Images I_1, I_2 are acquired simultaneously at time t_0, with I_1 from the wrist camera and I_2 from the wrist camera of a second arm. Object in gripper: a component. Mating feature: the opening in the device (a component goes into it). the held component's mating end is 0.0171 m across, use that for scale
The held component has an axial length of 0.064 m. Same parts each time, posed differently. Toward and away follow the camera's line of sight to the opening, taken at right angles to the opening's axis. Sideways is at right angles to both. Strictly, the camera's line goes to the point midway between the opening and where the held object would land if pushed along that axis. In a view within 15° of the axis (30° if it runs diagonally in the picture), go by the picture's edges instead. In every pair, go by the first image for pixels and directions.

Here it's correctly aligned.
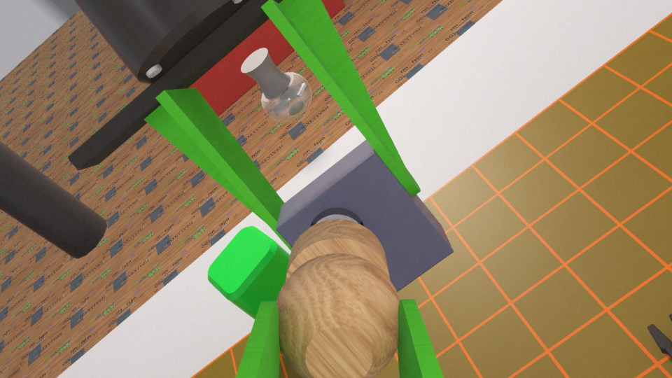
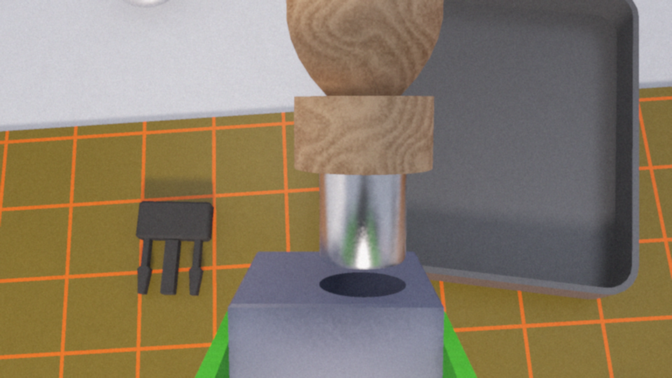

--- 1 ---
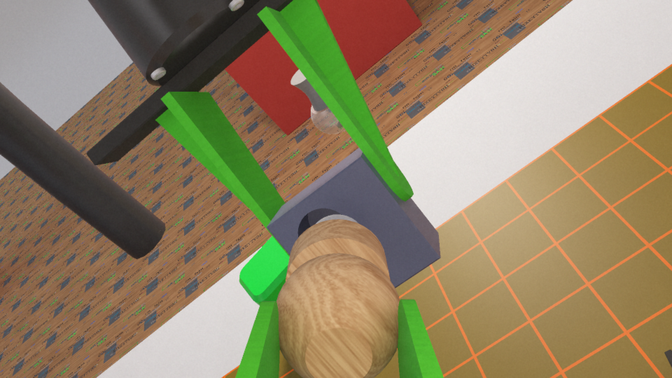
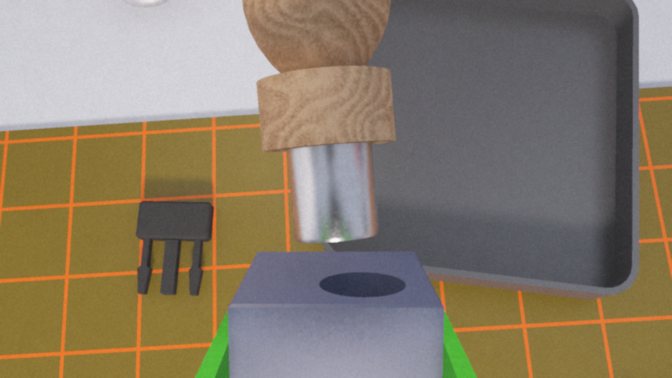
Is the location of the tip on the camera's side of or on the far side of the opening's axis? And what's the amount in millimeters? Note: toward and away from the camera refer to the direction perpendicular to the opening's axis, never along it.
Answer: 3.4 mm to the camera's side
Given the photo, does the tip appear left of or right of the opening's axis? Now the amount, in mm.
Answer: 4.3 mm right

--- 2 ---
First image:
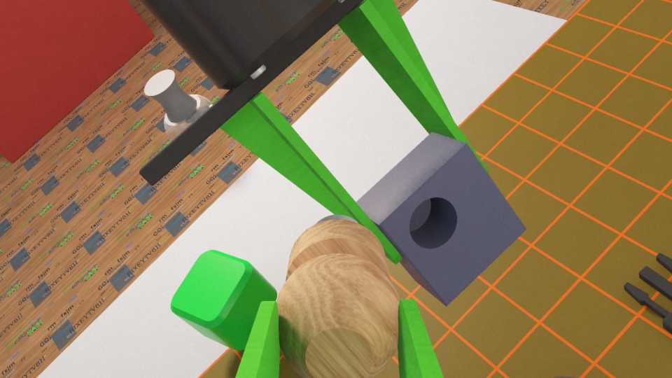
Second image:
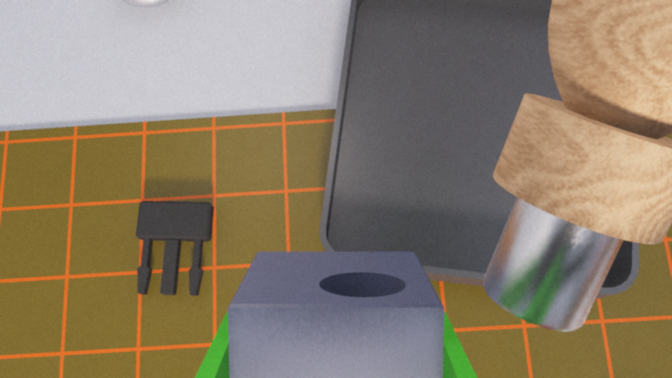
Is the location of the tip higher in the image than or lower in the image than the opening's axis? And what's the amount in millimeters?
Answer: 0.9 mm lower
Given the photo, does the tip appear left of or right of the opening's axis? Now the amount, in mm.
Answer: 34.1 mm left

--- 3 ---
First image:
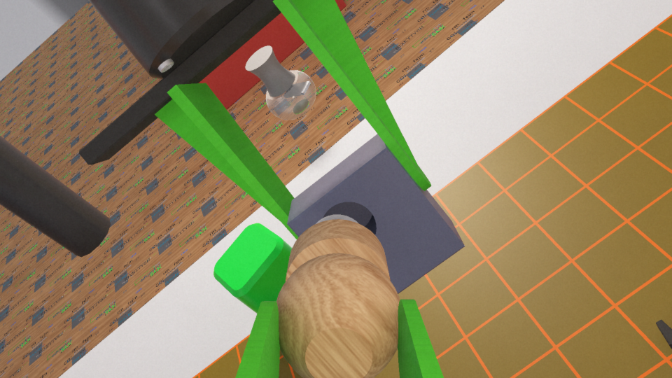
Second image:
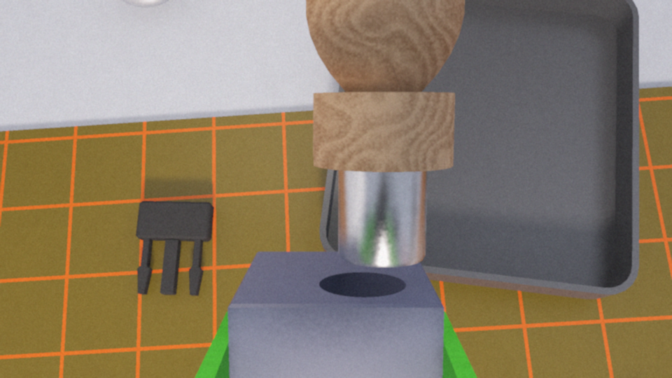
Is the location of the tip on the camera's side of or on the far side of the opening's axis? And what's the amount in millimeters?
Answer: 1.4 mm to the far side
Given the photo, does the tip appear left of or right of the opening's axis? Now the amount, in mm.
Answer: 3.6 mm left

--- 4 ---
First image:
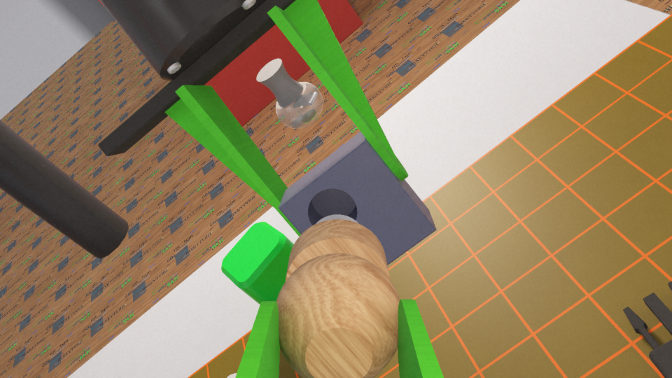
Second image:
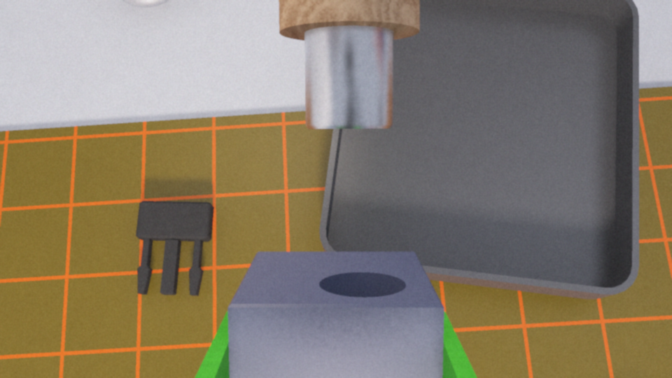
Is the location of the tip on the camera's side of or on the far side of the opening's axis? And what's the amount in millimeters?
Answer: 1.3 mm to the camera's side
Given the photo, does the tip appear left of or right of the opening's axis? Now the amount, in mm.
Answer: 2.4 mm right
